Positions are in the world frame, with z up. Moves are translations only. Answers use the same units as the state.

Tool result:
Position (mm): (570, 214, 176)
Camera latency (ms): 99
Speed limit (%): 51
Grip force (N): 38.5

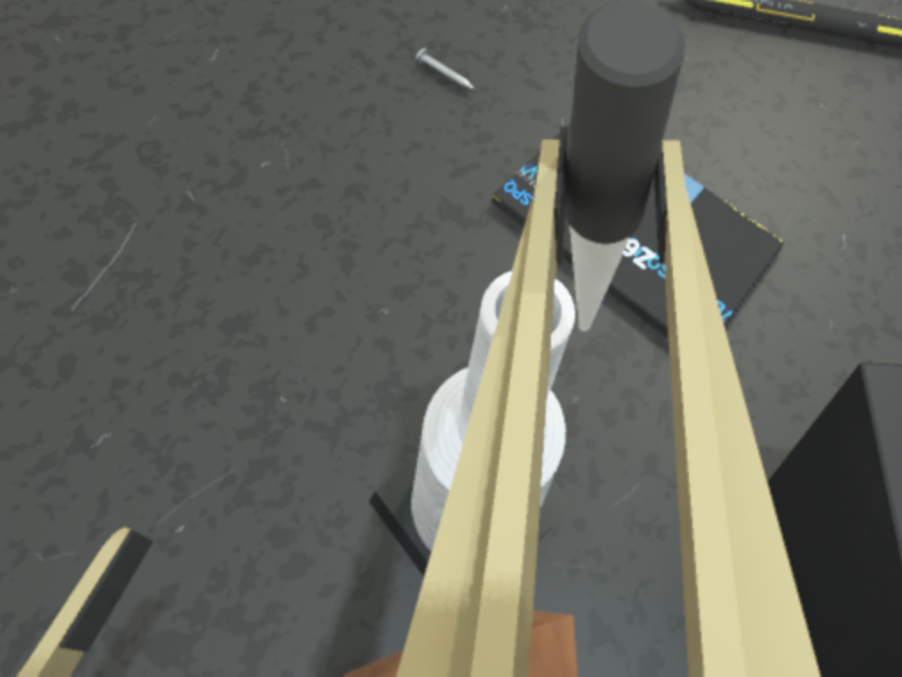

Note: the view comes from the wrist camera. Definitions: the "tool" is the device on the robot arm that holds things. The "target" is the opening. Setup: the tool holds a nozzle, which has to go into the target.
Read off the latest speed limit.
51%
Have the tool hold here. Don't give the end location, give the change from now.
(0, 0, 0)
